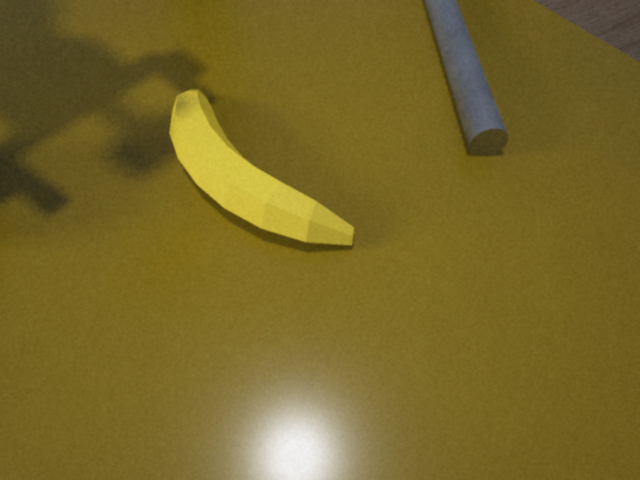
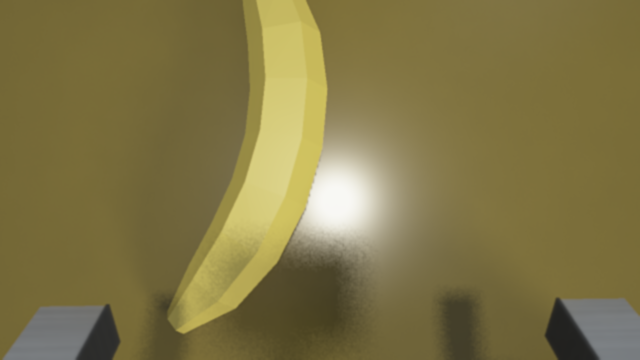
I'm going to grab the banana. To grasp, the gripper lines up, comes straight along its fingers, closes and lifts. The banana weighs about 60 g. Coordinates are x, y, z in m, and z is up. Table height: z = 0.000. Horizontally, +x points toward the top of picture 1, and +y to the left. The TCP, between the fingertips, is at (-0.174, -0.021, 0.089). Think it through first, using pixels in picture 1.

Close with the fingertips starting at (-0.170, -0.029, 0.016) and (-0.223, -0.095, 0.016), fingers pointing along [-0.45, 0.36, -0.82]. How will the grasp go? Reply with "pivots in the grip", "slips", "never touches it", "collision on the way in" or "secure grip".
Open fingertips: (150, 134) and (261, 210)
Their height above the table: 0.016 m
Way in: a finger hits the banana at (276, 185).
Answer: collision on the way in
